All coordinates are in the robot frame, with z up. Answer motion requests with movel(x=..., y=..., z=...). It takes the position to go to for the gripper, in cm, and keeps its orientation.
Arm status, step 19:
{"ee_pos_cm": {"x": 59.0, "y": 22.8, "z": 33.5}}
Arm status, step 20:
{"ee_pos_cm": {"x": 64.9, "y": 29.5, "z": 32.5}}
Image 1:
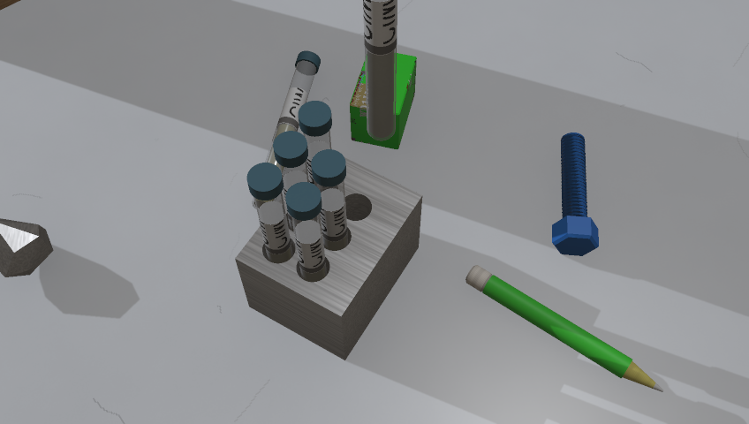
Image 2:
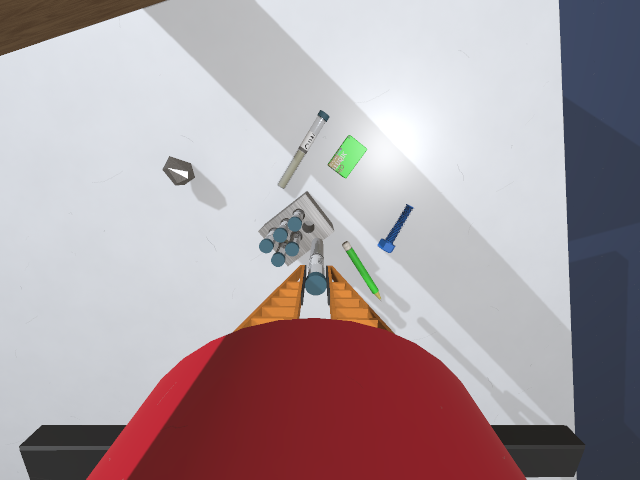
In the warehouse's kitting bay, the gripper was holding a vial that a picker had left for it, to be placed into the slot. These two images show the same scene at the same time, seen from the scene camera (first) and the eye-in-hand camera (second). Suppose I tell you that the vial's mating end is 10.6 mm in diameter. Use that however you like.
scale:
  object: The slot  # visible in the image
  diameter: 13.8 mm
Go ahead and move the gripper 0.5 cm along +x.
movel(x=65.4, y=29.5, z=32.5)
